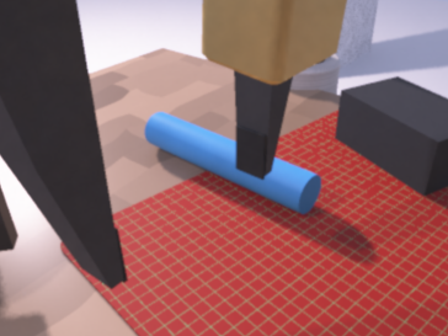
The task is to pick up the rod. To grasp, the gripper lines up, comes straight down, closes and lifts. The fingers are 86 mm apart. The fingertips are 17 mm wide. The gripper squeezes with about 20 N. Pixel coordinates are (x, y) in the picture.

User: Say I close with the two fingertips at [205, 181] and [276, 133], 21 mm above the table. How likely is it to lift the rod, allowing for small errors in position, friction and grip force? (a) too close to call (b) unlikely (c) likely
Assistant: a
